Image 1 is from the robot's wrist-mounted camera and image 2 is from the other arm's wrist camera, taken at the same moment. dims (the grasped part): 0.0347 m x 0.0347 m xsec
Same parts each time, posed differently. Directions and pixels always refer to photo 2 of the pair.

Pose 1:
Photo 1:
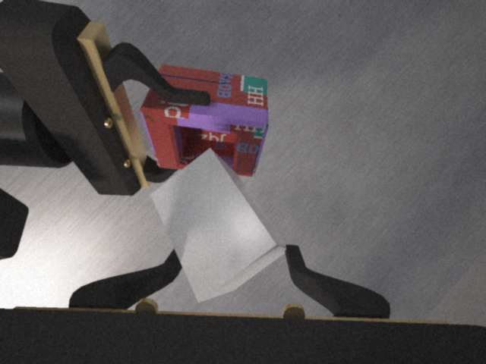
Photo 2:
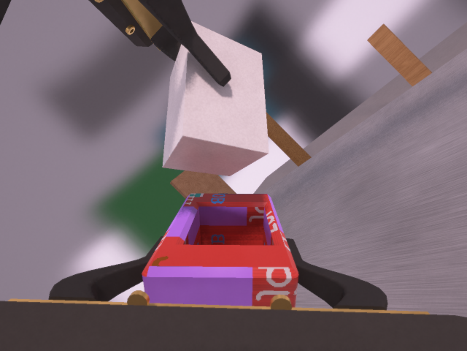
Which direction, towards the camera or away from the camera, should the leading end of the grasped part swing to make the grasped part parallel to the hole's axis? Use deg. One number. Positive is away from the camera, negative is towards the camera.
33.7
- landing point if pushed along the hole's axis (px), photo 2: (213, 218)
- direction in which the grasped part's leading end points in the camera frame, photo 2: [0.02, 0.95, -0.30]

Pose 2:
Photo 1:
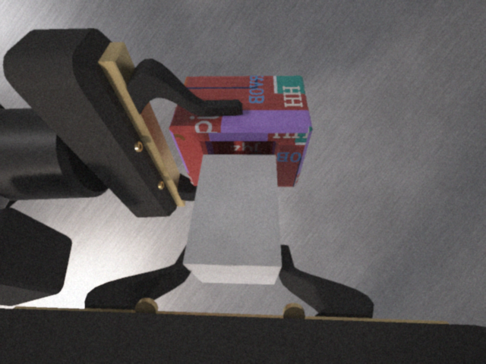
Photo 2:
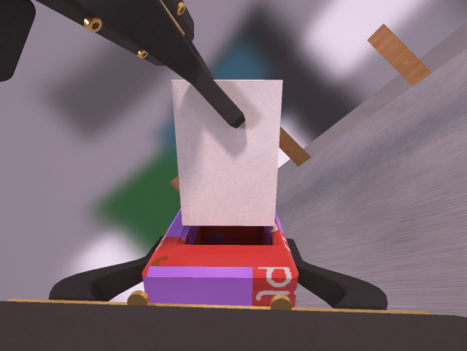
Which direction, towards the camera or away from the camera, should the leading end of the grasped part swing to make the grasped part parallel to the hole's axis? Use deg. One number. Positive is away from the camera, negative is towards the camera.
0.0
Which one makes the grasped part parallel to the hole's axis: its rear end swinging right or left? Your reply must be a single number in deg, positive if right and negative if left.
0.0
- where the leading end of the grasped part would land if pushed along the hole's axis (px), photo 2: (230, 219)
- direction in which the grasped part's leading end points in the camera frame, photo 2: [0.00, 0.96, 0.28]

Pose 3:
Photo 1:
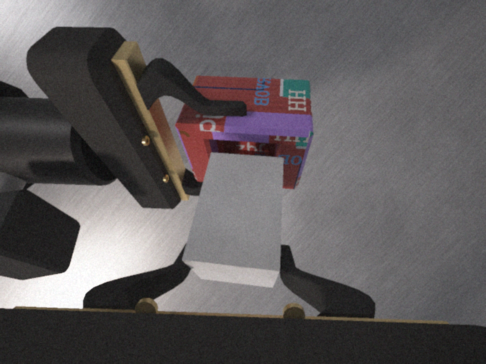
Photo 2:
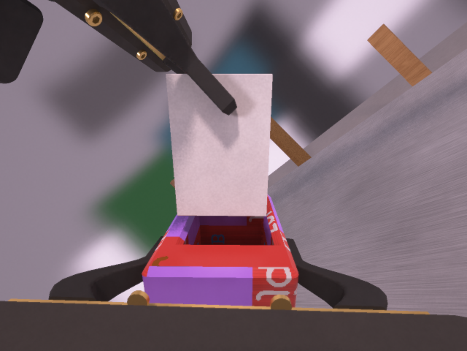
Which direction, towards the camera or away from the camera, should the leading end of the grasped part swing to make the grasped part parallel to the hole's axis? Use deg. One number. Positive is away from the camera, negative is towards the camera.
0.0
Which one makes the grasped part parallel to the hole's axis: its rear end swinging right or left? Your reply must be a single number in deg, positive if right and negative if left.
0.0
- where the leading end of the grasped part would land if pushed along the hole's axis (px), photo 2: (224, 215)
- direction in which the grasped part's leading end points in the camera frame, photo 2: [0.00, 0.96, 0.28]

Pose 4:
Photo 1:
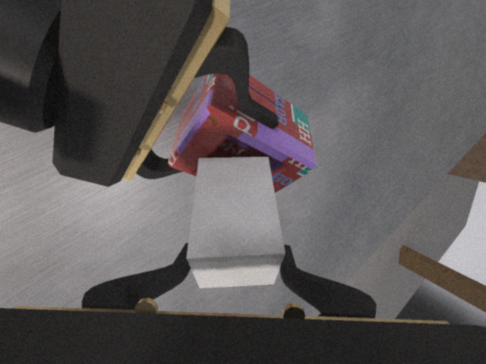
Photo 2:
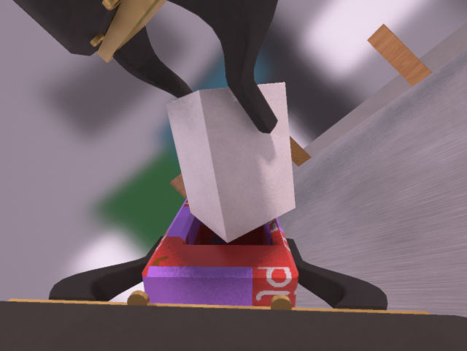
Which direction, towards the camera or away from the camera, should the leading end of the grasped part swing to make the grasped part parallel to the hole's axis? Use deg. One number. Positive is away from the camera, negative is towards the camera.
0.1
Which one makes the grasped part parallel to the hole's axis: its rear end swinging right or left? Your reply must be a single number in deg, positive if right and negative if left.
8.7
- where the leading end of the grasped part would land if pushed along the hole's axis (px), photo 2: (240, 219)
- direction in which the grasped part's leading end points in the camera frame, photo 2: [0.15, 0.95, 0.27]

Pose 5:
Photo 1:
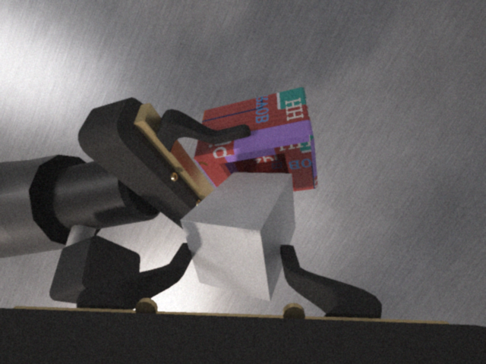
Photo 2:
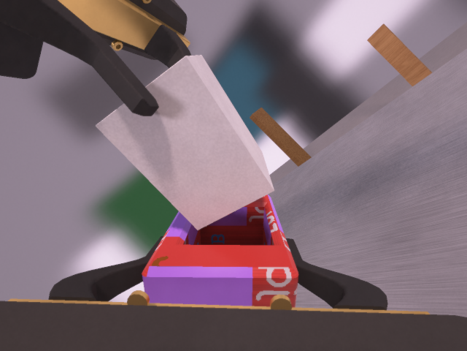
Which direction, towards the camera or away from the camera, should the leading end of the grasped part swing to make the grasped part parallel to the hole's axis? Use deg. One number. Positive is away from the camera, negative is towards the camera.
-13.0
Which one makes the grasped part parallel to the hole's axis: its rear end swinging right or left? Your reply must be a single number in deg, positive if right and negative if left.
32.7
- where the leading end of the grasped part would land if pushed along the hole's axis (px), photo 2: (233, 217)
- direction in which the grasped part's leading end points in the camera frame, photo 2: [0.53, 0.73, 0.42]
